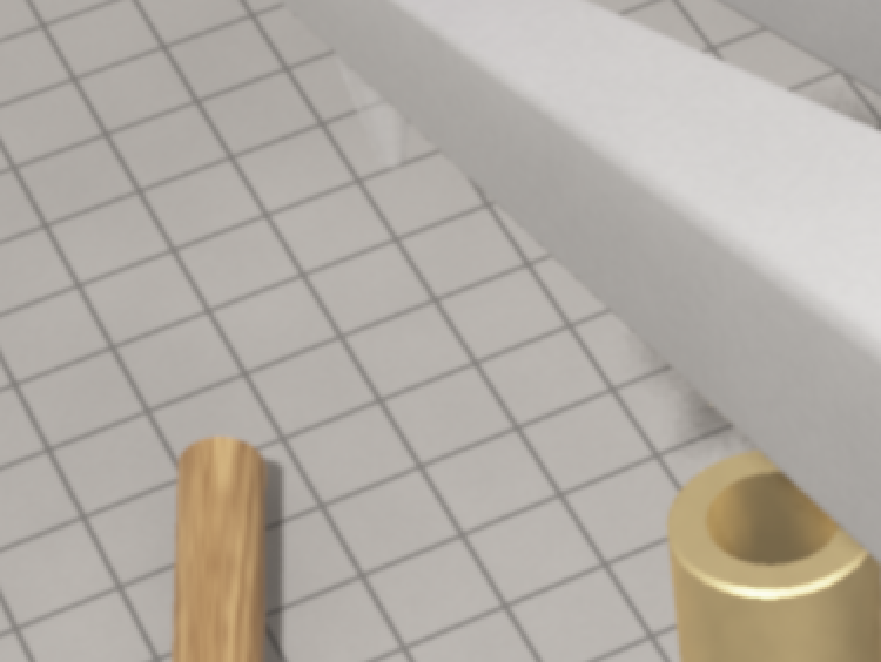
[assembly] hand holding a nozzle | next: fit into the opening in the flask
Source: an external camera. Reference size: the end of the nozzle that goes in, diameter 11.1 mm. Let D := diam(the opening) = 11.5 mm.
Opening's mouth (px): [773, 518]
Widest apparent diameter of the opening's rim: 134 px
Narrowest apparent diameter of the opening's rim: 93 px
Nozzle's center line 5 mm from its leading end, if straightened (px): [384, 113]
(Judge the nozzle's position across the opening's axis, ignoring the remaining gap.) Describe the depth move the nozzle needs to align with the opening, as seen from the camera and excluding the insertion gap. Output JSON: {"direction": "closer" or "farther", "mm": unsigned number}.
{"direction": "closer", "mm": 32.7}
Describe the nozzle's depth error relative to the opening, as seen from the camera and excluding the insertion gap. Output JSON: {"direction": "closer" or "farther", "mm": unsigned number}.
{"direction": "farther", "mm": 32.7}
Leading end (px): [392, 159]
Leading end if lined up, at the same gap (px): [763, 369]
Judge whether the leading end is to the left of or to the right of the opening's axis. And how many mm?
Left, 28.8 mm
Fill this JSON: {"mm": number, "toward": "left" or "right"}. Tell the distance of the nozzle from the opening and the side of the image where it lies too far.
{"mm": 28.8, "toward": "left"}
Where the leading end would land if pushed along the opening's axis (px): [416, 307]
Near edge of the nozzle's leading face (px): [392, 168]
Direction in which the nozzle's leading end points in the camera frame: [-0.02, 0.66, 0.75]
